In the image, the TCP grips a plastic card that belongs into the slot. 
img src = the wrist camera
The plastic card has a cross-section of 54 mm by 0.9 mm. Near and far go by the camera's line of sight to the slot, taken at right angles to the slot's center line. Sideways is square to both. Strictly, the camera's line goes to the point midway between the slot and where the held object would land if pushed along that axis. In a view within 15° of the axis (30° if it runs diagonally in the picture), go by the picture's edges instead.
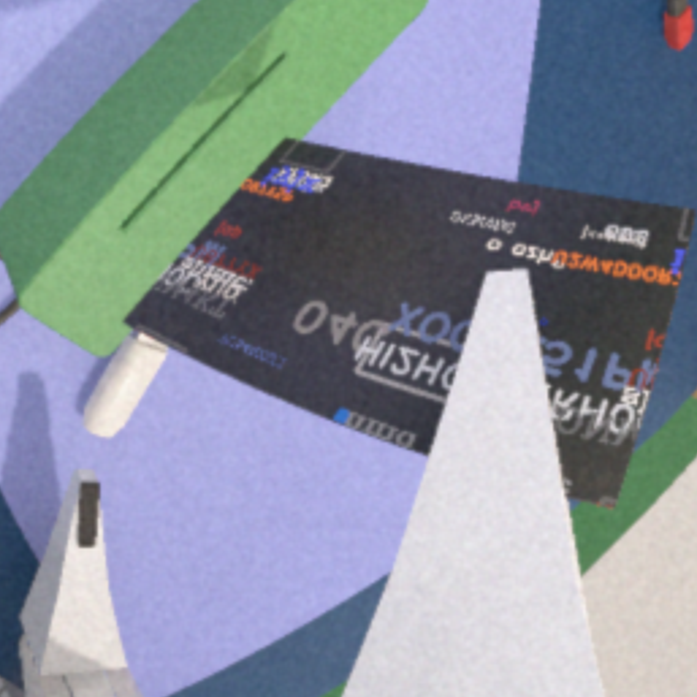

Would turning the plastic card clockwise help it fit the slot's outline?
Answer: No.
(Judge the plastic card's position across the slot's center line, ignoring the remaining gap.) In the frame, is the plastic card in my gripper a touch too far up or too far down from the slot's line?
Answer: down
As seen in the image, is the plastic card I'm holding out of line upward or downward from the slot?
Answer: downward
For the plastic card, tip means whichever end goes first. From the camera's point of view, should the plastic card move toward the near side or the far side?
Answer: Toward the far side.
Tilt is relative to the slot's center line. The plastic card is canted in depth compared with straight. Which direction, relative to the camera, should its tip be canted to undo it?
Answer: Away from the camera
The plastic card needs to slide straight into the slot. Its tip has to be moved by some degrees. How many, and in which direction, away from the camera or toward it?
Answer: 8 degrees, away from the camera.
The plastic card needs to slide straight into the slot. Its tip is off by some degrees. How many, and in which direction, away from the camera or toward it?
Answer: 8 degrees, toward the camera.
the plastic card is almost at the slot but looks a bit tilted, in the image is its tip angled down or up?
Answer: its tip is angled down.
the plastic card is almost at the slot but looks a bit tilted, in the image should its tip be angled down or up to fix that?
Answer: its tip should be angled up.
